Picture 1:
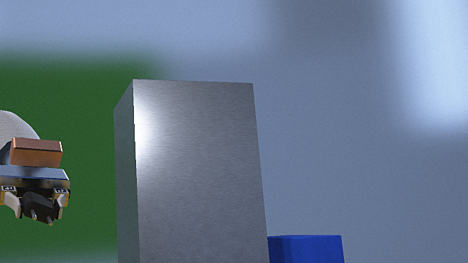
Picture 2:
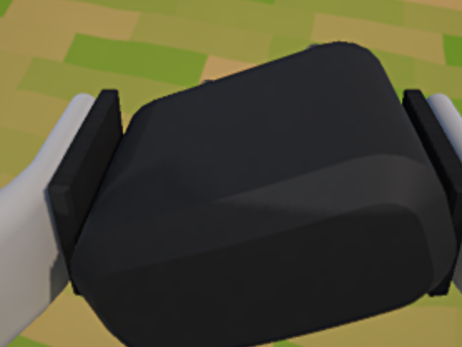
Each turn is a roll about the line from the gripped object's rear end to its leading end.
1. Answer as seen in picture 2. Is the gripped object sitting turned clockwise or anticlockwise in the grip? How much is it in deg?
20° anticlockwise
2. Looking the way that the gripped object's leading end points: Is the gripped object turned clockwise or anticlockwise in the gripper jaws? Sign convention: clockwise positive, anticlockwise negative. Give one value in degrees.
-20
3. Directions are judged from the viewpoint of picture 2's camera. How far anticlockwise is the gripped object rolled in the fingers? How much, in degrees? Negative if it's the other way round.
20
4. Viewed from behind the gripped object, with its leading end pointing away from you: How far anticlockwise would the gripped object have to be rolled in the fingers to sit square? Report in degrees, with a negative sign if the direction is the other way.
-20
